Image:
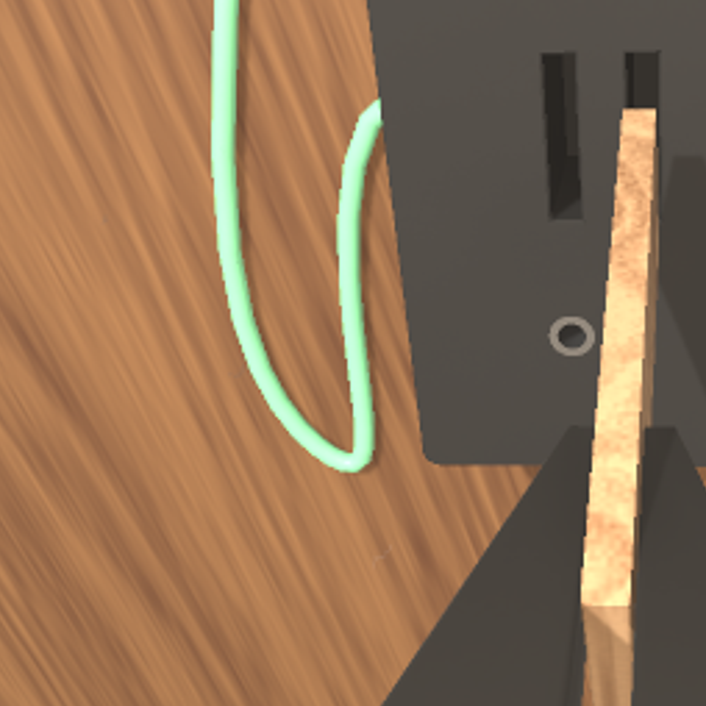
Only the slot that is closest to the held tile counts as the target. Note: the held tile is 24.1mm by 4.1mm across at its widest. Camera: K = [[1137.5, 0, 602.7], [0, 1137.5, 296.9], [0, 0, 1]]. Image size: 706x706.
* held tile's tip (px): (641, 183)
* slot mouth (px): (643, 140)
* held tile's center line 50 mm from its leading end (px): (622, 498)
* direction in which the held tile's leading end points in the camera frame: [0.06, -0.71, 0.70]
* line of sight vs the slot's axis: 19.5 degrees
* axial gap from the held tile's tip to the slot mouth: 10.1 mm
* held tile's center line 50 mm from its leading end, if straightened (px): (627, 381)
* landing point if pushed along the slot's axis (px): (643, 156)
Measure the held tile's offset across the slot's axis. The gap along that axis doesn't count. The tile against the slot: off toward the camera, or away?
away
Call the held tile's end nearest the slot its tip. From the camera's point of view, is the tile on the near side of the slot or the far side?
The far side.
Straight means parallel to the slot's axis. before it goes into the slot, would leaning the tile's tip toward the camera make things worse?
yes
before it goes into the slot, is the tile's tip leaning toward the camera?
yes
